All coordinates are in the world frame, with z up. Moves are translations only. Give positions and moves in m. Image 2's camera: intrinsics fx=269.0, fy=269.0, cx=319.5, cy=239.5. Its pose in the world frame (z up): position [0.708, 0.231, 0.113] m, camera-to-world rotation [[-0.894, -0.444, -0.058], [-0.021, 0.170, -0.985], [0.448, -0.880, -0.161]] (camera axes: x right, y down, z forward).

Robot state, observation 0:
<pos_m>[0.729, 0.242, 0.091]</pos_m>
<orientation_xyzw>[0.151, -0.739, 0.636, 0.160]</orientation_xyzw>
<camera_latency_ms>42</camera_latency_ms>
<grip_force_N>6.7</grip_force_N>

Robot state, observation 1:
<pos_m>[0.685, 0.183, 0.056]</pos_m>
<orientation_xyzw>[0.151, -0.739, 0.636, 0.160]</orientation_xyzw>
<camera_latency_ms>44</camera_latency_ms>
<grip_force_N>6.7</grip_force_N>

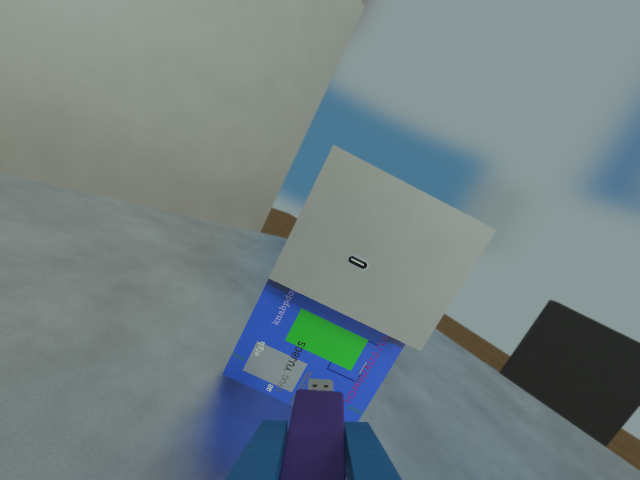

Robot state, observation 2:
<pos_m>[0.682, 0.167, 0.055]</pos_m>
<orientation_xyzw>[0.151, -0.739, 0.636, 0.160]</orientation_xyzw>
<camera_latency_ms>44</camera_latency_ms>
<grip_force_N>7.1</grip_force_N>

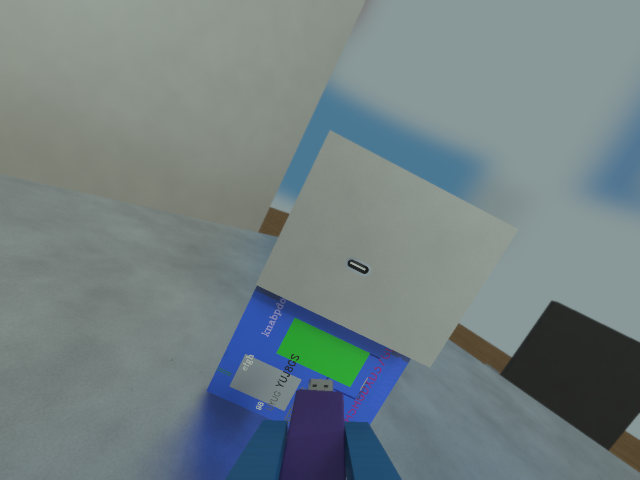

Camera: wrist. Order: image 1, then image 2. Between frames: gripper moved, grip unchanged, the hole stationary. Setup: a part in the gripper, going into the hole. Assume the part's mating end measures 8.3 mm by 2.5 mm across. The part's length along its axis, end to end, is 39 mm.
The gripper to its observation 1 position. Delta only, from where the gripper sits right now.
[0.003, 0.016, 0.001]
